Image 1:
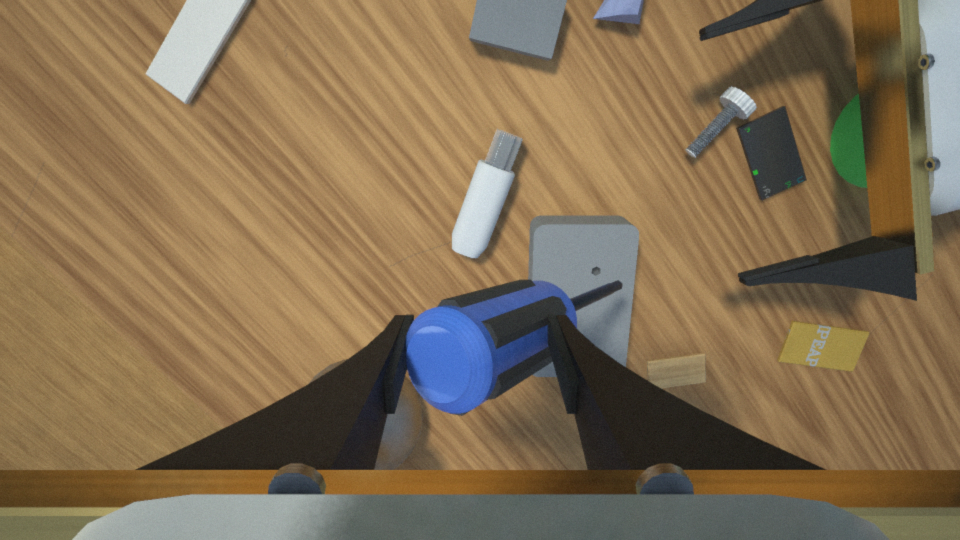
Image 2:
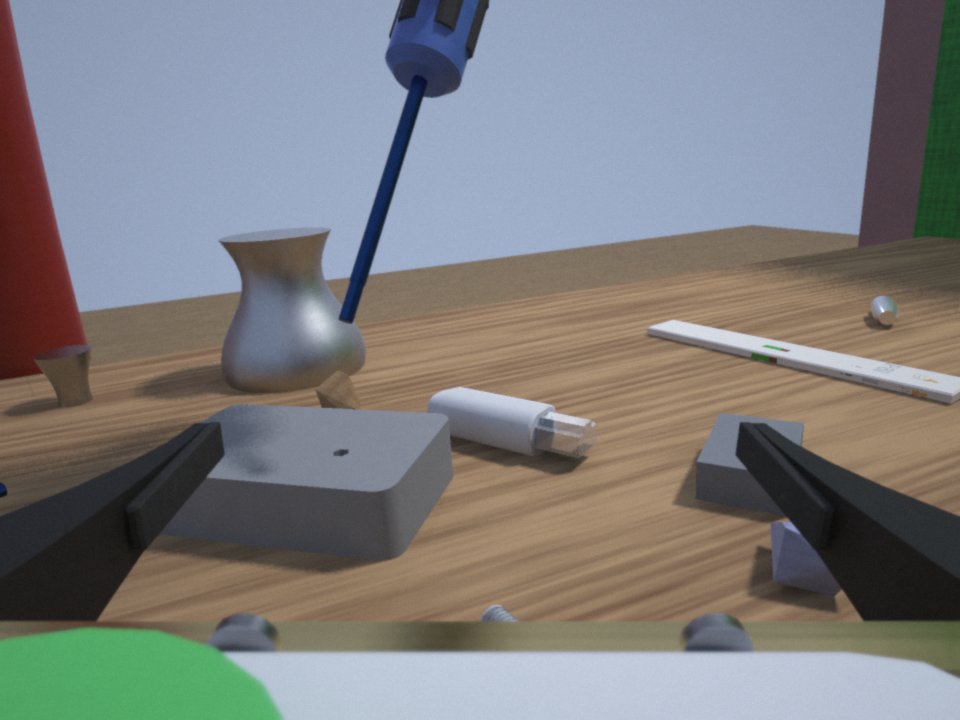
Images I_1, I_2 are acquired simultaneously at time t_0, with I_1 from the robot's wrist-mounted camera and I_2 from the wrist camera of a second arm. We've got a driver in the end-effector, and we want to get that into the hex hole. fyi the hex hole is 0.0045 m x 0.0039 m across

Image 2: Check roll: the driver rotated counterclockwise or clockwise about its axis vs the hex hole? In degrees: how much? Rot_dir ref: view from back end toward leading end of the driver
0°
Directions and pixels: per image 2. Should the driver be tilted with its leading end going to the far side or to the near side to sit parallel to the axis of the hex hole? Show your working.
If it were straight, the driver would be seen about 77° from end-on
It's seen about 100° from end-on
Its back end leans 100 - 77 = 23° to the far side, so its leading end points to the near side
Answer: Far side
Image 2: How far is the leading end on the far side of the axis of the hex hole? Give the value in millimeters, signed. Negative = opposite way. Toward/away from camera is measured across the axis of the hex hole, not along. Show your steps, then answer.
Image 2: leading end at [345, 321], hex hole at [340, 452]
Image 1: leading end at [617, 285], hex hole at [596, 271]
Let g be the gap along the axis, d the offset away from image 2's camera, and s the offset to the right in image 2
s ≈ 5.5 mm
In image 2 it looks 30.6 mm out along the axis: 0.91 g + 0.41 d - 0.01 s = 30.6
In image 1 it looks 3.7 mm across the axis (right is positive): -1.0 d + 0.1 s = 3.7
Solving: g = 35.1 mm, d = -3.2 mm
Answer: -3.2
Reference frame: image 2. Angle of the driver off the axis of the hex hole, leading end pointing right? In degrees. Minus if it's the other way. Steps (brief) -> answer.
Leading end at [345, 321]
50 mm back along its center line: [402, 136]
If it were straight, that would be at [315, 97]
The difference has a component of 88.8 px right
At about 4.29 px/mm, that's 88.8 / 4.29 = 20.7 mm
Its back end leans asin(20.7 / 50) = 24° that way, so its leading end points left
Answer: -24
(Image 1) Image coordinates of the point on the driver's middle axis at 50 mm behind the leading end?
[567, 307]
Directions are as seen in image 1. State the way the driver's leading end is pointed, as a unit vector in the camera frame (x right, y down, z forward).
[0.52, -0.10, 0.85]
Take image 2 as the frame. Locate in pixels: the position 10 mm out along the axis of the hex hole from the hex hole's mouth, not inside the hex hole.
[335, 417]
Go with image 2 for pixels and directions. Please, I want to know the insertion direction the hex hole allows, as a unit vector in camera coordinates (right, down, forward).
[0.07, 0.95, 0.30]
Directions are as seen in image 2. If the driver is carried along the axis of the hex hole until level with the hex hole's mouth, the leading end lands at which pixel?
[363, 454]
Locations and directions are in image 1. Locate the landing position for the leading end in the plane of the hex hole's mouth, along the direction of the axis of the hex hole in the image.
[597, 257]
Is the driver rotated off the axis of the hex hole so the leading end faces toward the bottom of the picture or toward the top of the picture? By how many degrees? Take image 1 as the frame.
Down, 10°
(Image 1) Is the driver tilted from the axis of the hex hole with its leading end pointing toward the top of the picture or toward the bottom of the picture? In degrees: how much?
Down, 10°
